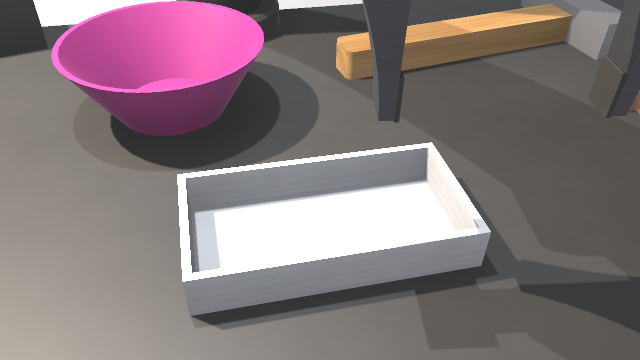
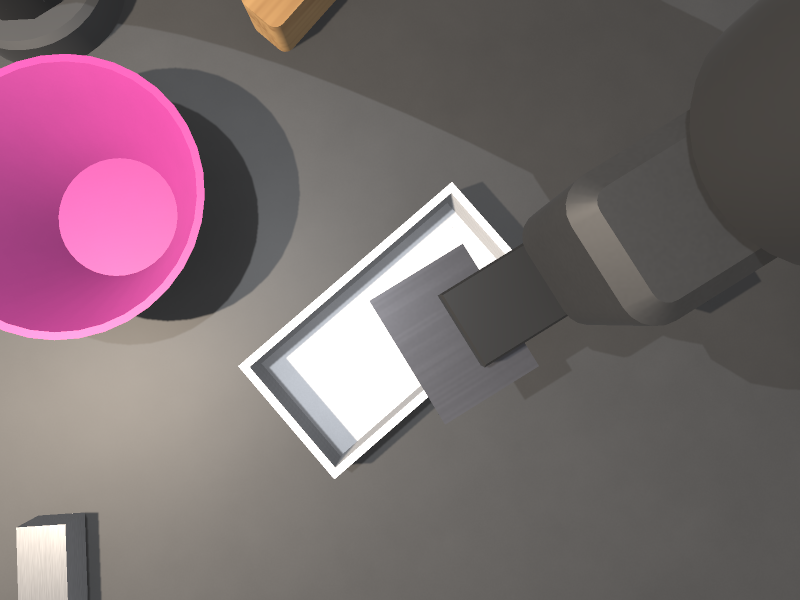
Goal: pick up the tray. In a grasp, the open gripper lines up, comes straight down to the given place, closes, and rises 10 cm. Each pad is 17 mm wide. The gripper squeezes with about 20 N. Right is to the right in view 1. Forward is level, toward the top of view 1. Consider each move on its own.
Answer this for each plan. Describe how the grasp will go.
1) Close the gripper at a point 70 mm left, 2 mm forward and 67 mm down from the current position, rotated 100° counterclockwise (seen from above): It's held firmly, and lifts cleanly.
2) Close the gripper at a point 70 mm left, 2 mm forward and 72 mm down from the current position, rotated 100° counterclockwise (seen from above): It's held firmly, and lifts cleanly.
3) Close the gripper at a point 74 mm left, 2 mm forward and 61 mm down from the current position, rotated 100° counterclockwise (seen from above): It's held firmly, and lifts cleanly.
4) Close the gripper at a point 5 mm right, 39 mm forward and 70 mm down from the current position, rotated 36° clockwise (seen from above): It slips out as the fingers close.
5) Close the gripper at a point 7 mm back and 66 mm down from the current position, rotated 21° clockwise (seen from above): It's held firmly, and lifts cleanly.
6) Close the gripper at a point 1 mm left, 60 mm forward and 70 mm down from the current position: A finger catches its edge, and pushes it aside.
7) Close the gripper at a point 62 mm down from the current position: It's held firmly, and lifts cleanly.
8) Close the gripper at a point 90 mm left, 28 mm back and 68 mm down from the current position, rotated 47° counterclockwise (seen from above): It's held firmly, and lifts cleanly.
